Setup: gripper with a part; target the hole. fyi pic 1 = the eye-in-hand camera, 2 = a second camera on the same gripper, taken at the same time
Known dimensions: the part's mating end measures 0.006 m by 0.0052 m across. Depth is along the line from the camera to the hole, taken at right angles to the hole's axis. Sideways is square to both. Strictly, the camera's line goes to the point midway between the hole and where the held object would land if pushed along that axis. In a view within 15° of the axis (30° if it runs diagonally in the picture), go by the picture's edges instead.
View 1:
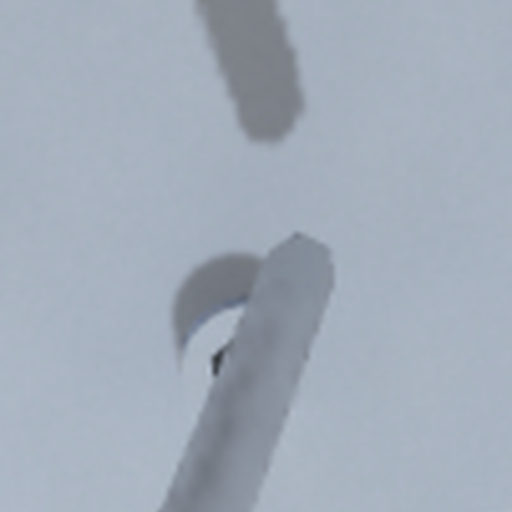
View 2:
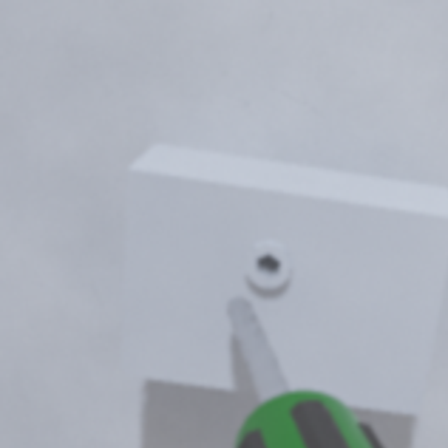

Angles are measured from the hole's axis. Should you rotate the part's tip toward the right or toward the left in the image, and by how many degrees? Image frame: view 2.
Toward the right, 12°
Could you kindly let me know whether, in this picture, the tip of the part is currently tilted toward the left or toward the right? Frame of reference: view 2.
The tip is tilted toward the left.
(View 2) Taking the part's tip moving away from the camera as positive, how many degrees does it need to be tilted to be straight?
-9°
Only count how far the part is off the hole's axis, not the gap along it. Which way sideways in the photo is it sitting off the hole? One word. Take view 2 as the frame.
left
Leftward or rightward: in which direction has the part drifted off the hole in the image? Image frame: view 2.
Leftward
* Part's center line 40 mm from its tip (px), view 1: [215, 490]
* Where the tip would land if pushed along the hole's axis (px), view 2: [241, 300]
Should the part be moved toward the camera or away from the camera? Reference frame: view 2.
toward the camera
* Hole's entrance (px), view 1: [246, 369]
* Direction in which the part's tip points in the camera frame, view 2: [-0.25, -0.38, 0.89]
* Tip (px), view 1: [302, 265]
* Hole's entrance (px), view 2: [268, 266]
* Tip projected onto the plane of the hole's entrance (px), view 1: [297, 249]
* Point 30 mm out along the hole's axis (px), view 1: [272, 489]
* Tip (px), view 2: [238, 307]
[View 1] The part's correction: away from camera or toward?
Away from the camera.
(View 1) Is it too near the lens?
Yes
